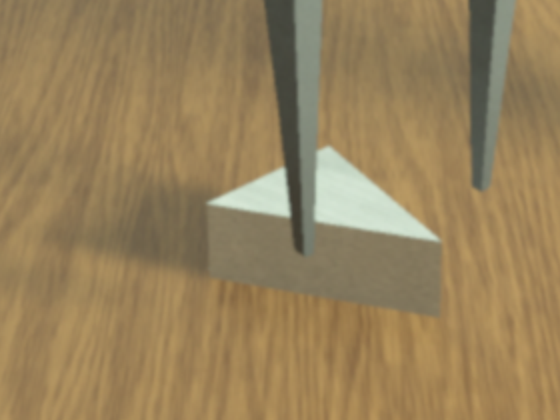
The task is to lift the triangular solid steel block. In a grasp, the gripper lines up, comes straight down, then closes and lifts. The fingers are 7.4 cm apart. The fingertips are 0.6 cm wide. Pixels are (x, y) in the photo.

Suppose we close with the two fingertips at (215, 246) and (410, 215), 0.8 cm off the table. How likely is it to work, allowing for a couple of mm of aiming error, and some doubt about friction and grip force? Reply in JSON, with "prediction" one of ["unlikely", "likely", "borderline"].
{"prediction": "unlikely"}
